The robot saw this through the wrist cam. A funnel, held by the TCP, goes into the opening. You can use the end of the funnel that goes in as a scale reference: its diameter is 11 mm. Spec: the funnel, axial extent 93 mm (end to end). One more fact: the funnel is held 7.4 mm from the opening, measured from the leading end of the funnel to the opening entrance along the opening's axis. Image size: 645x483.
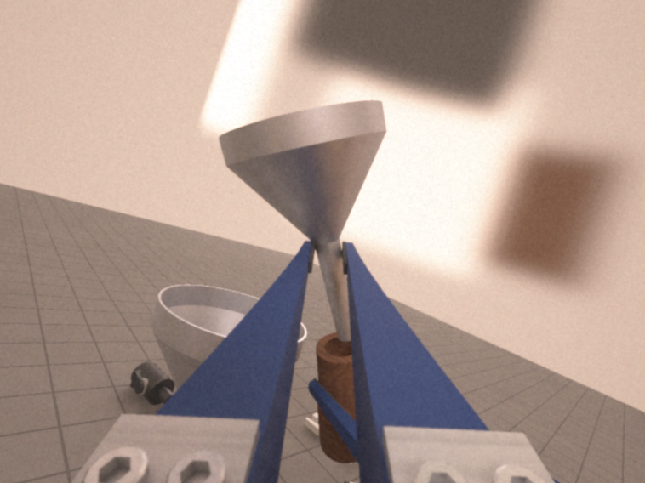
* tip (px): [347, 335]
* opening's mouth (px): [341, 346]
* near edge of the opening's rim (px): [341, 356]
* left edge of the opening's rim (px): [324, 346]
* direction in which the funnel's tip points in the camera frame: [0.21, 0.95, 0.23]
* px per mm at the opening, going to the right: 2.2
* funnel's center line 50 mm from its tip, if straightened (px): [342, 228]
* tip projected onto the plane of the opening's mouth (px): [348, 349]
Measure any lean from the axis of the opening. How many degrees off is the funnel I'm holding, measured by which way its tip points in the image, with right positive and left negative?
9°
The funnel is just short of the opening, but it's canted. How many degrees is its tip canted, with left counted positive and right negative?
-9°
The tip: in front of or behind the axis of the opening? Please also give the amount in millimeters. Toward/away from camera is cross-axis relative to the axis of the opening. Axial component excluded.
in front, 2.8 mm
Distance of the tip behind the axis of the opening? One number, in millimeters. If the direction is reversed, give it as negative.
-2.8
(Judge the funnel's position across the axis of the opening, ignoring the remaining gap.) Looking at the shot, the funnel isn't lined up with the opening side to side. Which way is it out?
Right
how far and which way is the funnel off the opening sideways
3.1 mm right
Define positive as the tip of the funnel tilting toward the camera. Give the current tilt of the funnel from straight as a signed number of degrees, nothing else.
3
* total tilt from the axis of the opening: 9°
